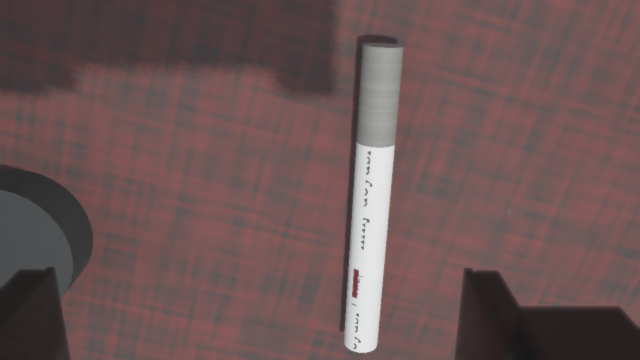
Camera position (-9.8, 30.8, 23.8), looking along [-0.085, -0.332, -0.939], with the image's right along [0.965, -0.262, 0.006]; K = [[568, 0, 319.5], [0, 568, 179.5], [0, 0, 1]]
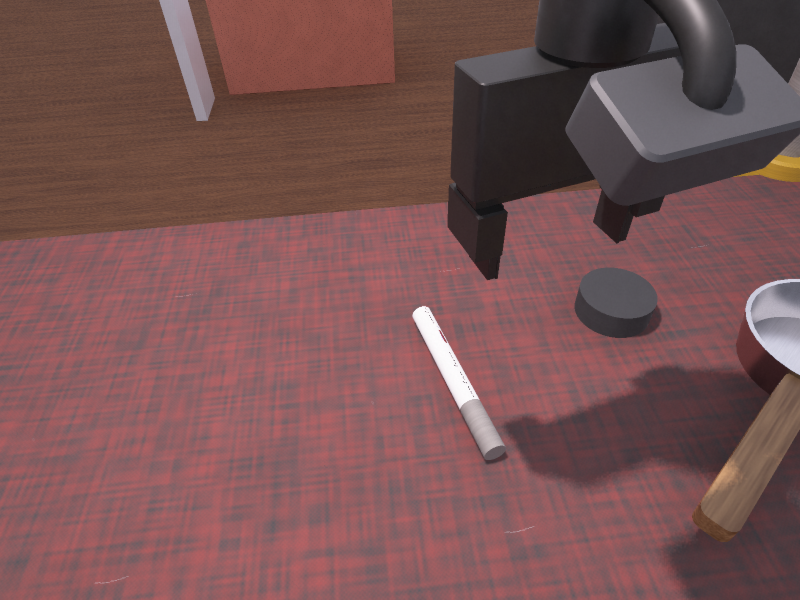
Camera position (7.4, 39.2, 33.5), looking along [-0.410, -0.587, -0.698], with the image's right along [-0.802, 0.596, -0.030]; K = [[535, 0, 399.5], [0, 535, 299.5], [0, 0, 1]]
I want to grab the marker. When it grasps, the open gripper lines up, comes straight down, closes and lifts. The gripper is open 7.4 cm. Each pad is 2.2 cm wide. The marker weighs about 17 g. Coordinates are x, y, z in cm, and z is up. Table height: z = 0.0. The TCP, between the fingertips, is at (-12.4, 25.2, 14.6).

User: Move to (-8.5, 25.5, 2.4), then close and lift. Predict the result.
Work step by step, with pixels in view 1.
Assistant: Open fingertips: (290, 105) and (484, 106)
Their height above the table: 2.4 cm
Way in: clear.
Between the pads: nothing. They close 0.8 cm short of it.
Answer: The fingers miss it, and close on air.
